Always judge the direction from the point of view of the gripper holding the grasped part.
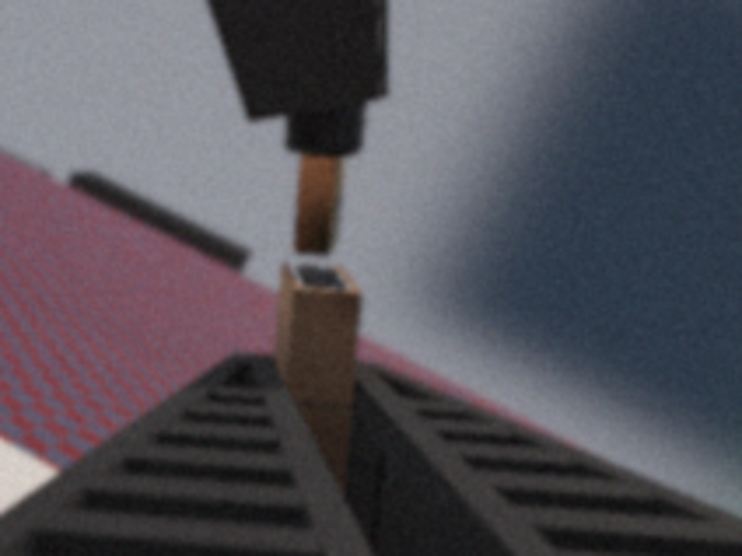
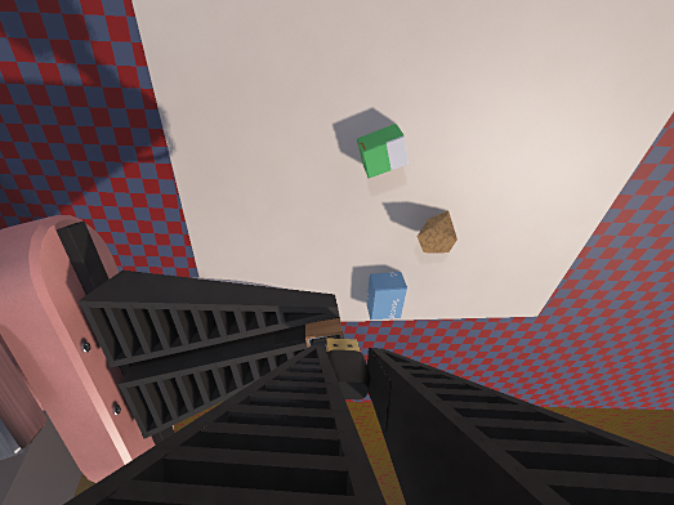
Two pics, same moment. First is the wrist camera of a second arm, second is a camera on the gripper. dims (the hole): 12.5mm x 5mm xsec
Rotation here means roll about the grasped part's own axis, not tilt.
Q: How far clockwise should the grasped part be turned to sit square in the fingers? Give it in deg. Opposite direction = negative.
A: 0
